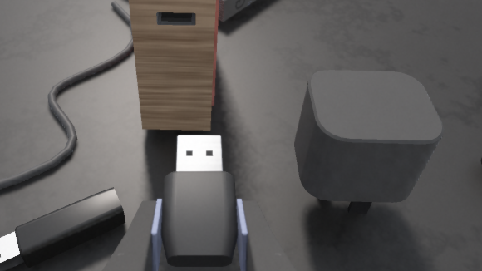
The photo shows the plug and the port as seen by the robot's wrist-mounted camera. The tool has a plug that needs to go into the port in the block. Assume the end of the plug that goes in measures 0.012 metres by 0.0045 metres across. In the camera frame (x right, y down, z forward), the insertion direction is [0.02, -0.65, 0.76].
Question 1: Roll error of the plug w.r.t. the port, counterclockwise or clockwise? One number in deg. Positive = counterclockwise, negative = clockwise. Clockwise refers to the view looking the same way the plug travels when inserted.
1
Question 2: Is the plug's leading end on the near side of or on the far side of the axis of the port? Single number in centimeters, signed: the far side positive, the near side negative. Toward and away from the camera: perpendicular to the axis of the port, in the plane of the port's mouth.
1.5
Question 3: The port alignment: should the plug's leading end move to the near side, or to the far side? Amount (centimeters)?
1.5 cm to the near side
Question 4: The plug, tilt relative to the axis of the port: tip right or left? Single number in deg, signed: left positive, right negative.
1
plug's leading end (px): (199, 139)
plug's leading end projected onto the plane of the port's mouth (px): (200, 56)
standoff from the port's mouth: 3.6 cm
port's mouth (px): (176, 19)
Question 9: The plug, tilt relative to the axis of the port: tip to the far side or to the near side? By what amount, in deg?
5 degrees to the near side
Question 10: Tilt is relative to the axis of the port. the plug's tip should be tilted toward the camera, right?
no
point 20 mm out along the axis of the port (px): (172, 61)
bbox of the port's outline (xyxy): [156, 12, 195, 25]
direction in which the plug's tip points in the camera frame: [0.00, -0.71, 0.71]
